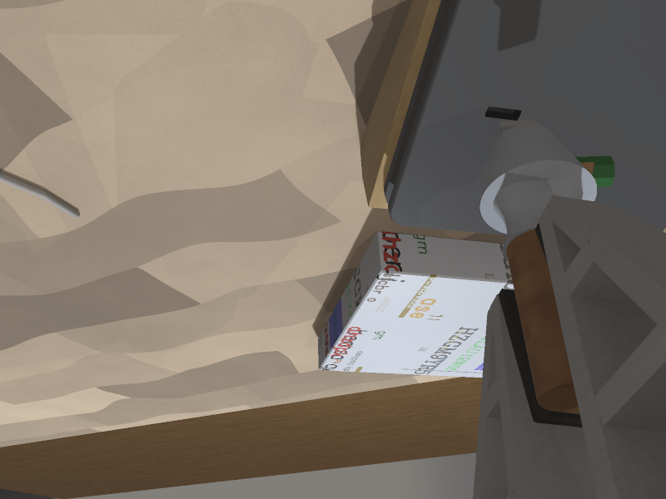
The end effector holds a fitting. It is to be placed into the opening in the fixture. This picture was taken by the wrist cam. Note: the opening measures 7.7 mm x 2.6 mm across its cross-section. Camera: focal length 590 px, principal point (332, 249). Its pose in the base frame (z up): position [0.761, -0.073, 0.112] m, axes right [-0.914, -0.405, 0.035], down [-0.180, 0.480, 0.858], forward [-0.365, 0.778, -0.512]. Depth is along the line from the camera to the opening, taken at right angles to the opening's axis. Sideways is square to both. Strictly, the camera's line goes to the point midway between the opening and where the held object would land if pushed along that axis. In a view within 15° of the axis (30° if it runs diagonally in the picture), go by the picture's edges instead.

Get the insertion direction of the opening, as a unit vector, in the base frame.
[-0.06, 0.26, -0.96]

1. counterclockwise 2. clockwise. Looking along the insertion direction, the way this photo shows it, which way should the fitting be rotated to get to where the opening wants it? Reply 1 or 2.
2

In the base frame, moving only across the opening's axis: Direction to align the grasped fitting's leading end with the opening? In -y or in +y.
+y

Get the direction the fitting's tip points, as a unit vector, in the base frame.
[-0.11, 0.11, -0.99]

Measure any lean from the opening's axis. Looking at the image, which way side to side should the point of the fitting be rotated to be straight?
Left

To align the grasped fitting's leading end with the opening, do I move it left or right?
Left

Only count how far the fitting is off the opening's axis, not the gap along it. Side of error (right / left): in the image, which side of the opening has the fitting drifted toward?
Right

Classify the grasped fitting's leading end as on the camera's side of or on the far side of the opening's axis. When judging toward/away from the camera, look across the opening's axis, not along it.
Camera's side

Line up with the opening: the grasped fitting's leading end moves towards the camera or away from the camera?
Away

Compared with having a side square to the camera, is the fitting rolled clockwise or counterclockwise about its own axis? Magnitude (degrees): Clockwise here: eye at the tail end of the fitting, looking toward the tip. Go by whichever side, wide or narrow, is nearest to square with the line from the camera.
20.4° clockwise

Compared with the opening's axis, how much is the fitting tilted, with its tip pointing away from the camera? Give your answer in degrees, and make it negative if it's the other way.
-2.0

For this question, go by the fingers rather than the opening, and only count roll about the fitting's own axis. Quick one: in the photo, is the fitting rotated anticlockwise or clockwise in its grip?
It's rotated anticlockwise in its grip.

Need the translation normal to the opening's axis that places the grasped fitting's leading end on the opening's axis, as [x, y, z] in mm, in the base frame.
[-0.4, 1.7, 0.5]
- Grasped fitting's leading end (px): (517, 124)
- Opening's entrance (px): (503, 113)
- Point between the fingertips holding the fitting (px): (541, 262)
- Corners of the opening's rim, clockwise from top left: (488, 106), (522, 110), (517, 120), (484, 116)
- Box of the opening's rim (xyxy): [484, 106, 522, 120]
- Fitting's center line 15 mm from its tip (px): (530, 176)
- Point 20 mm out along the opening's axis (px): (534, 169)
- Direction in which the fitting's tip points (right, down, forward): [0.03, -0.78, 0.63]
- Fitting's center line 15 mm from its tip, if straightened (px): (542, 168)
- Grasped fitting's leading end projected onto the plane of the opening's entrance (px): (506, 106)
